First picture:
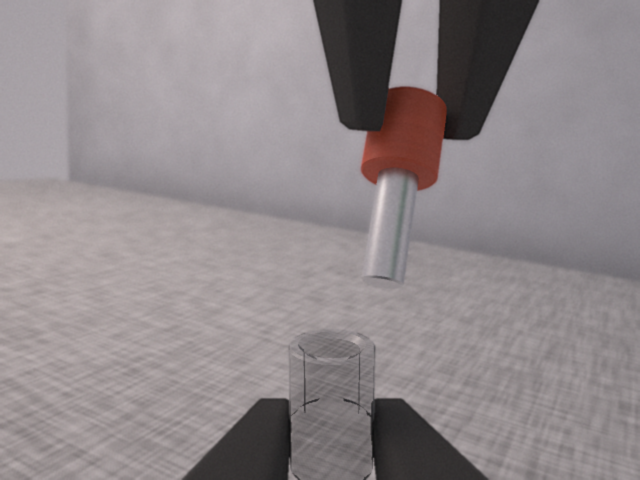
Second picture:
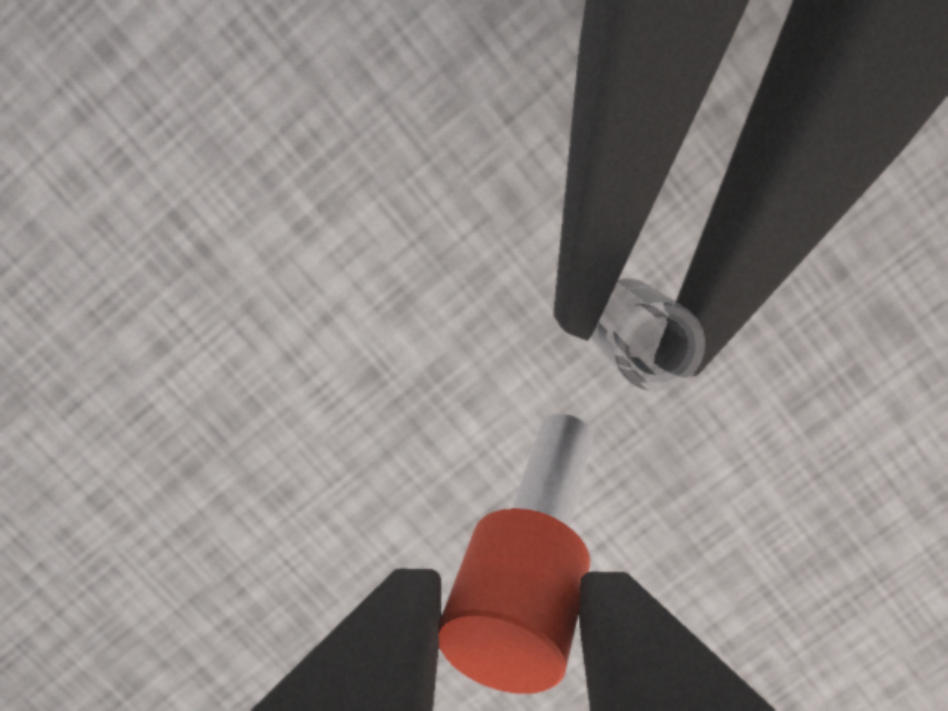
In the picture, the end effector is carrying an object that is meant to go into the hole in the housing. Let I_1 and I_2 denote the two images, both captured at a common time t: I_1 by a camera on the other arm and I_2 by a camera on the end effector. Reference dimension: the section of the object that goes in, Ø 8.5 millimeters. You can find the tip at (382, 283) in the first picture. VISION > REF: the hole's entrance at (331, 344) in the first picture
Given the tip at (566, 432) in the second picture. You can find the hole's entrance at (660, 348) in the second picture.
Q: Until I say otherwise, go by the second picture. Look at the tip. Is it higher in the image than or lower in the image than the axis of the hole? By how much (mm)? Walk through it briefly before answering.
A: Tip at (566, 432), hole at (660, 348)
Gap along the axis ≈ 5.6 mm
Pushed straight in, it lands at (560, 421)
Its miss has a component of 71.1 px toward the bottom of the picture
Scale that way ≈ 5.93 px/mm
Offset = 71.1 / 5.93 = 12.0 mm
=> lower, 12.0 mm

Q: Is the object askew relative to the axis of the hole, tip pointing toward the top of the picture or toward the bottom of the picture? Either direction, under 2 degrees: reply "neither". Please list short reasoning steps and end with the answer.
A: Tip at (566, 432)
30 mm back along its center line: (519, 587)
If it were straight, that would be at (610, 518)
The difference has a component of 83.1 px toward the bottom of the picture
At about 7.22 px/mm, that's 83.1 / 7.22 = 11.5 mm
Its back end leans asin(11.5 / 30) = 23° that way, so its tip points toward the top of the picture
=> up

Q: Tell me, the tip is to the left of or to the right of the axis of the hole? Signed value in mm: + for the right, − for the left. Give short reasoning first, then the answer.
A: Tip at (566, 432), hole at (660, 348)
Gap along the axis ≈ 5.6 mm
Pushed straight in, it lands at (560, 421)
Its miss has a component of 96.9 px to the left
Scale that way ≈ 6.11 px/mm
Offset = 96.9 / 6.11 = 15.9 mm
=> -15.9

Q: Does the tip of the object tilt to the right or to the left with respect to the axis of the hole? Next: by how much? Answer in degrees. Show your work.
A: Tip at (566, 432)
30 mm back along its center line: (519, 587)
If it were straight, that would be at (610, 518)
The difference has a component of 82.2 px to the left
At about 7.9 px/mm, that's 82.2 / 7.9 = 10.4 mm
Its back end leans asin(10.4 / 30) = 20° that way, so its tip points to the right
=> right, 20 degrees
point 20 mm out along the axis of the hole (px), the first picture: (332, 228)
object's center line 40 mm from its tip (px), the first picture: (408, 107)
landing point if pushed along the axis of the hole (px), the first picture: (381, 310)
